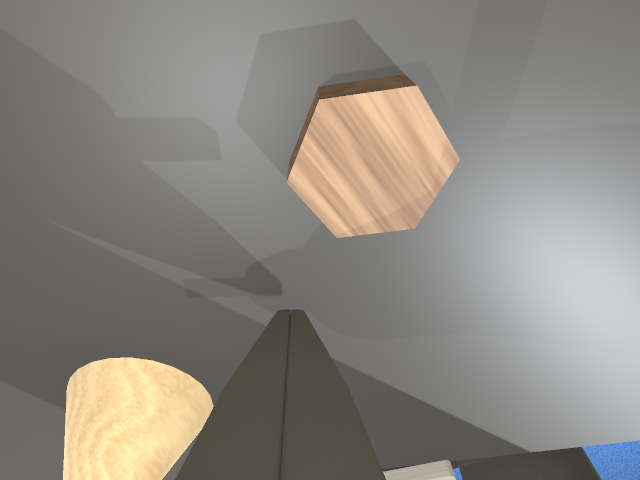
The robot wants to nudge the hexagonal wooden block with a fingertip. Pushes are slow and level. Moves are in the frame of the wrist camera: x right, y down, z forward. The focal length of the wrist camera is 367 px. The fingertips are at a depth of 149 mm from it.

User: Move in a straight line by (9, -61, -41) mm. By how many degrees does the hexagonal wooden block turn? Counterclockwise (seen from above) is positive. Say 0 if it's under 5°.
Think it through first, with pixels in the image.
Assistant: The push goes from (291, 314) to (310, 135).
In the image, it goes mostly up.
The center of mass is at (368, 160).
The push's line passes left of the center of mass.
Pushing up, left of the center of mass, turns it clockwise.
Answer: -33

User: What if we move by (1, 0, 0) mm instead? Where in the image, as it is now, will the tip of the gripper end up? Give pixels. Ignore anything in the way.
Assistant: (293, 314)
